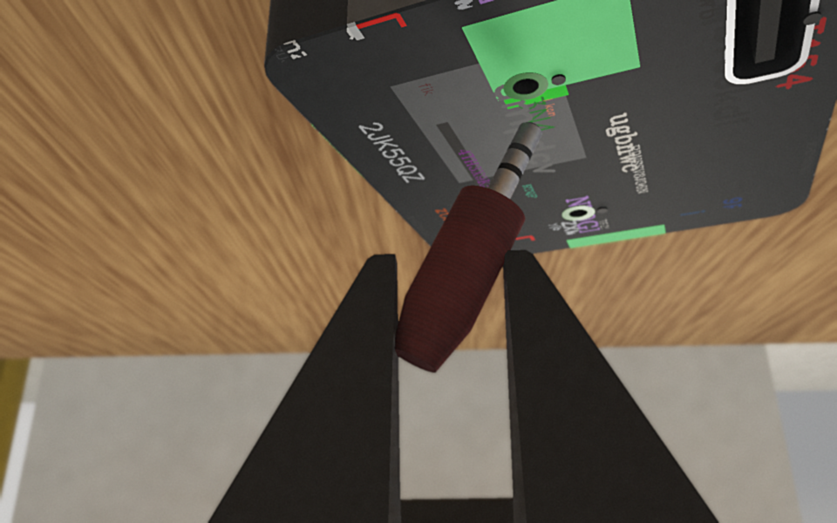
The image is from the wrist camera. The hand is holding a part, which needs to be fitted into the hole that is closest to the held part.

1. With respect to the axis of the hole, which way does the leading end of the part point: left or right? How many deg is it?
27 degrees right
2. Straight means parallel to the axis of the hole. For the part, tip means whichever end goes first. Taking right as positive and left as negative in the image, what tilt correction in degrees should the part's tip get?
-27°
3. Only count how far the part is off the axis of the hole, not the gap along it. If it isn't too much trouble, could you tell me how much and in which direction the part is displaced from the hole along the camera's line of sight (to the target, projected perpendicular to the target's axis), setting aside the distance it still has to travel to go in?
3.0 mm away from the camera
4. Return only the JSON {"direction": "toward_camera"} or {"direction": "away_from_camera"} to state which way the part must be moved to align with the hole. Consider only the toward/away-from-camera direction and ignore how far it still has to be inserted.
{"direction": "toward_camera"}
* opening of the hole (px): (525, 86)
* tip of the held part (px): (532, 127)
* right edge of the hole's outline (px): (539, 84)
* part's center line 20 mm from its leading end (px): (473, 242)
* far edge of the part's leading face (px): (532, 132)
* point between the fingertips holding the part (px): (449, 256)
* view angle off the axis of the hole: 54 degrees
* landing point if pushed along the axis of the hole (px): (529, 98)
